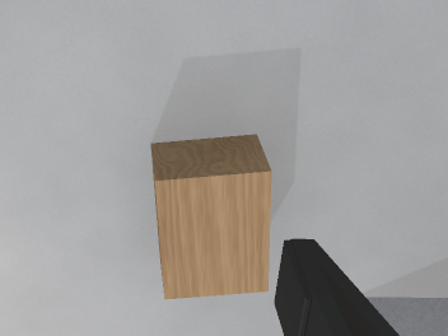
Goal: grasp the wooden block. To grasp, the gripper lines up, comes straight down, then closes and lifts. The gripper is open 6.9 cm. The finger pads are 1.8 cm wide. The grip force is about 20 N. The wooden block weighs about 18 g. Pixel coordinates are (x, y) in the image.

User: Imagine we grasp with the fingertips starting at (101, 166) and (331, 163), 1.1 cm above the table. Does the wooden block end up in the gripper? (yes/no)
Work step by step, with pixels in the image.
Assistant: Way in: clear.
The fingers overlap it by 0.8 cm from their tips.
Width at the pads: 3.3 cm
Once gripped, the pads press on it head-on.
Weight: about 18 g
Center of mass: (210, 218), 2.0 cm horizontally from the middle of where it's gripped
The pads can hold that.
Answer: yes
